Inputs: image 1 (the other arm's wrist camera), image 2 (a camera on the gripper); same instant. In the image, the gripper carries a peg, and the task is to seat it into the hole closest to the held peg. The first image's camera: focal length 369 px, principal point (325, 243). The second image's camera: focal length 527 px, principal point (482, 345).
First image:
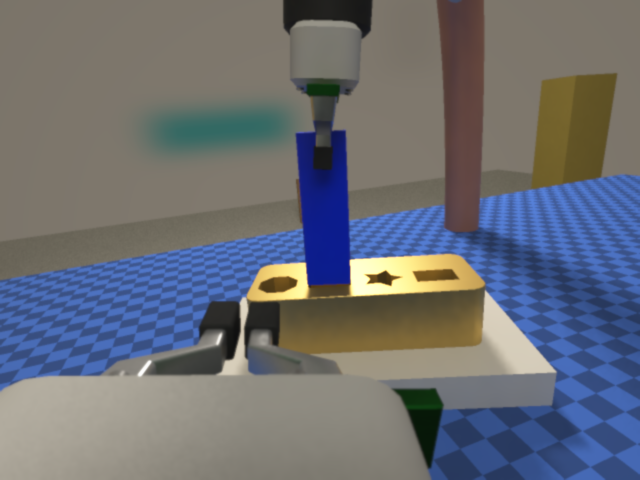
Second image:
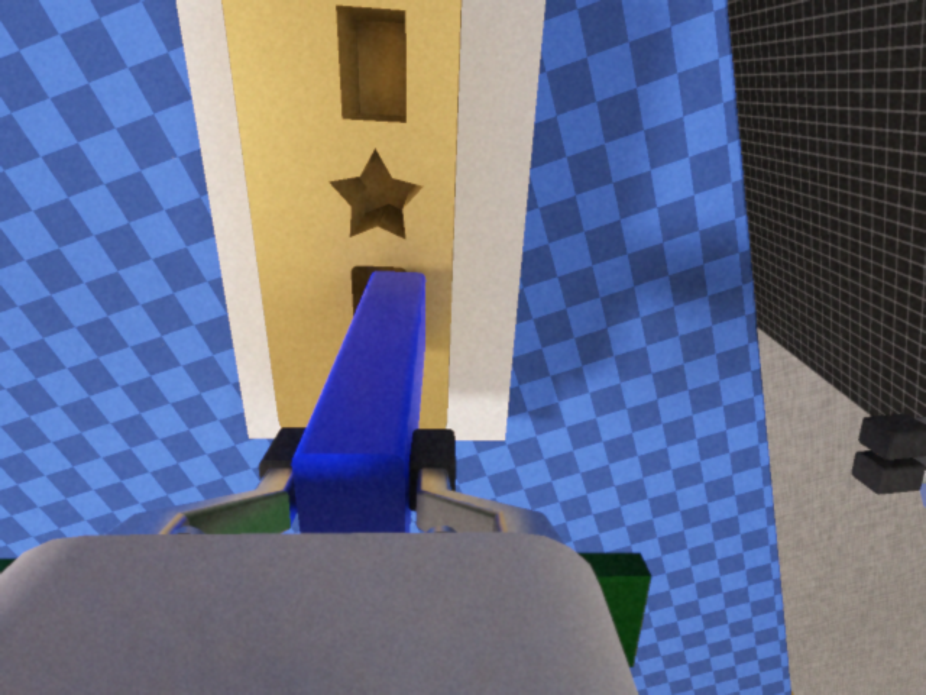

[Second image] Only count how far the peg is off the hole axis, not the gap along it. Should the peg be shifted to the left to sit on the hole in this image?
Yes
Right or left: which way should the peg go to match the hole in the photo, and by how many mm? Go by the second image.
Left, 8 mm
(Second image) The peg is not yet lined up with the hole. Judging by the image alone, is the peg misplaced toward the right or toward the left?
Toward the right
